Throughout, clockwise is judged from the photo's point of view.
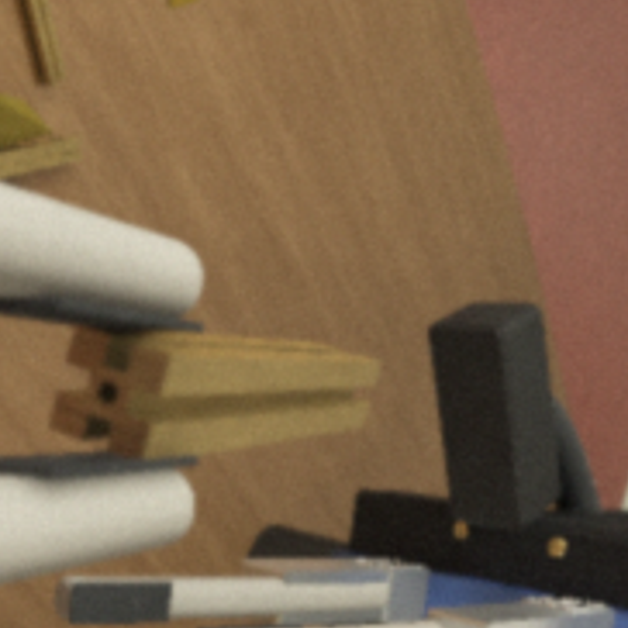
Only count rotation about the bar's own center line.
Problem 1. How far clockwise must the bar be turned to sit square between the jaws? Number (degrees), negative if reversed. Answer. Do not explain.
-16
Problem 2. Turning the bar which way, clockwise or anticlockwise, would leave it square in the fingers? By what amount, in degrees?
anticlockwise, 16 degrees
